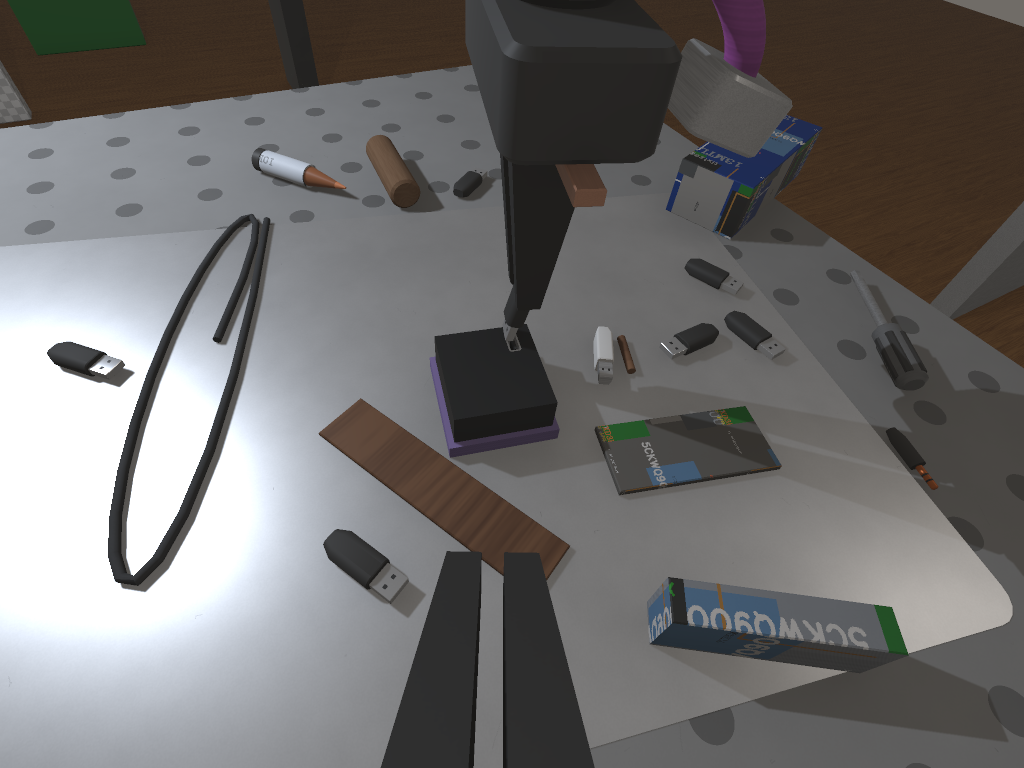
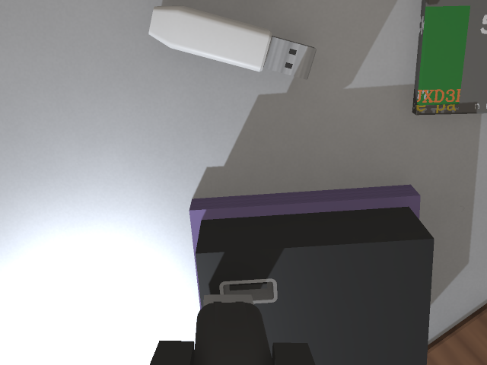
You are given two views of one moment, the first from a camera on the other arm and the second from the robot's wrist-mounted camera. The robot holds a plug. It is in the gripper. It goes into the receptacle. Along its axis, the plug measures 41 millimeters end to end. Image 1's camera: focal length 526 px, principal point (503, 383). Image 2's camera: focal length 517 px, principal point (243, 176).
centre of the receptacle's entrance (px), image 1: (512, 341)
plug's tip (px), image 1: (507, 333)
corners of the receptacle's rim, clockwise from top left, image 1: (505, 334), (514, 333), (520, 349), (510, 350)
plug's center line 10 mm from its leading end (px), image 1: (512, 320)
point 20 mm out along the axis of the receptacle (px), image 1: (515, 315)
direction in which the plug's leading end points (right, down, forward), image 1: [-0.26, 0.60, 0.76]
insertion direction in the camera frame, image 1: [-0.06, 0.64, 0.77]
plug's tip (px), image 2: (227, 302)
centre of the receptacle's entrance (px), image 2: (248, 292)
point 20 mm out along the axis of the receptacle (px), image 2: (249, 342)
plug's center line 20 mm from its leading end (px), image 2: (230, 338)
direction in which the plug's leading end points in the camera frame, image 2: [-0.06, -0.14, 0.99]
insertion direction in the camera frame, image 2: [-0.01, -0.33, 0.94]
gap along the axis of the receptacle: 1.8 mm
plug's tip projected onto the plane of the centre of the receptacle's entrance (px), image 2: (227, 299)
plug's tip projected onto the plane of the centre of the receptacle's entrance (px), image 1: (507, 335)

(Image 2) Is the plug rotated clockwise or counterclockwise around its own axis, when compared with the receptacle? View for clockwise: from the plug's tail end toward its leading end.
clockwise

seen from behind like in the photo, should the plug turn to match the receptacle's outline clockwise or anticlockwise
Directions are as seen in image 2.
anticlockwise

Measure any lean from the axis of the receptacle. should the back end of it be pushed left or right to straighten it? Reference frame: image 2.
left

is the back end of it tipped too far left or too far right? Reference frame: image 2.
right

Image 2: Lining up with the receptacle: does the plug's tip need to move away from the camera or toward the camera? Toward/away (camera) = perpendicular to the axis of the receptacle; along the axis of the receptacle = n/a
toward

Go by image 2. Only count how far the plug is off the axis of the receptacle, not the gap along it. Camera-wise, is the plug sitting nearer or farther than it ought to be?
farther

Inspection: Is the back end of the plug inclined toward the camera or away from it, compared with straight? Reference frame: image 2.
The back end is inclined 11° toward the camera.

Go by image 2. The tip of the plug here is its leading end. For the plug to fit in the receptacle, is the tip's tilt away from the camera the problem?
Yes

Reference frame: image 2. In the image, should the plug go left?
No

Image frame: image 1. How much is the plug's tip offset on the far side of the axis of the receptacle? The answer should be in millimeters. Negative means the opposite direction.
4.5
